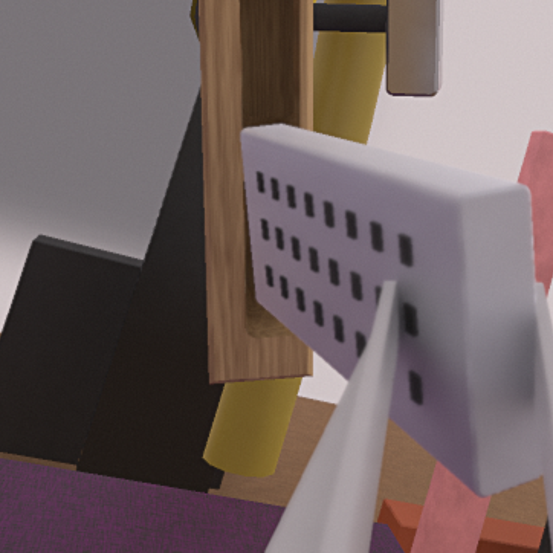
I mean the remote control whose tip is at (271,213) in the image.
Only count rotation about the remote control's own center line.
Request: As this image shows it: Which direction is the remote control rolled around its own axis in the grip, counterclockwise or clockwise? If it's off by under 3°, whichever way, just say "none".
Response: Counterclockwise
